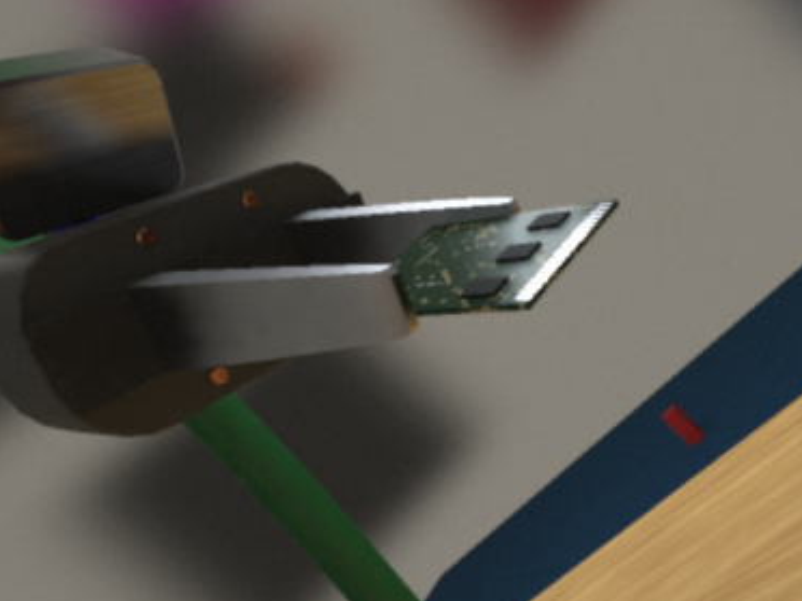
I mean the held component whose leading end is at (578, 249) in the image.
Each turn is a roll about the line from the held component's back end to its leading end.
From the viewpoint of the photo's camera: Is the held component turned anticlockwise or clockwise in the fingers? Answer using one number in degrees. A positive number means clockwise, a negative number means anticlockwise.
-10

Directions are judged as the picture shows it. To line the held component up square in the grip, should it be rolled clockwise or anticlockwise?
clockwise

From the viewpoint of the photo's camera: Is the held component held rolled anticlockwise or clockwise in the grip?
anticlockwise
